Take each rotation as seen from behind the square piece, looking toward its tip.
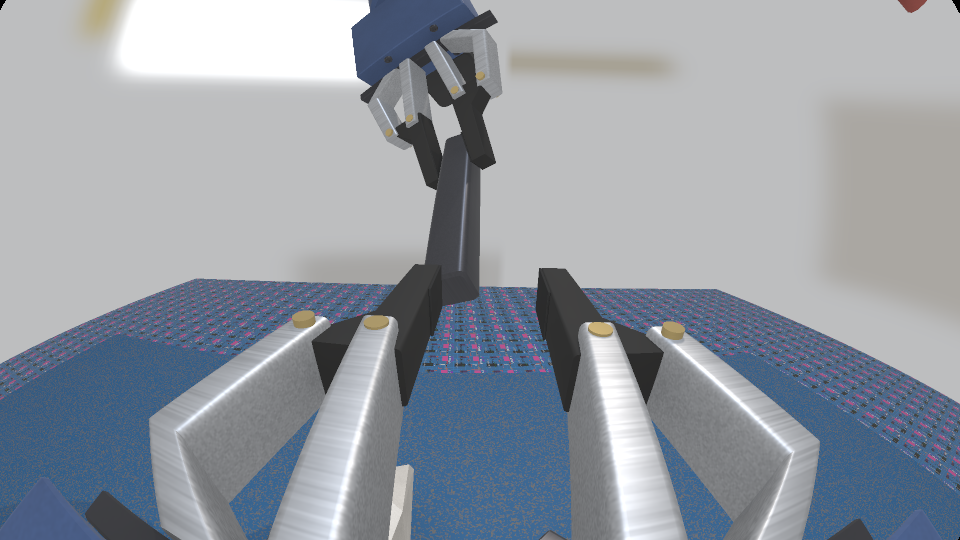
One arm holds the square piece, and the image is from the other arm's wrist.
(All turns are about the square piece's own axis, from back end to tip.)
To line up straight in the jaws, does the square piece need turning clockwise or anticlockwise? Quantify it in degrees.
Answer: 12° clockwise
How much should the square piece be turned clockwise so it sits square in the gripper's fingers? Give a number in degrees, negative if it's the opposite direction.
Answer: 12
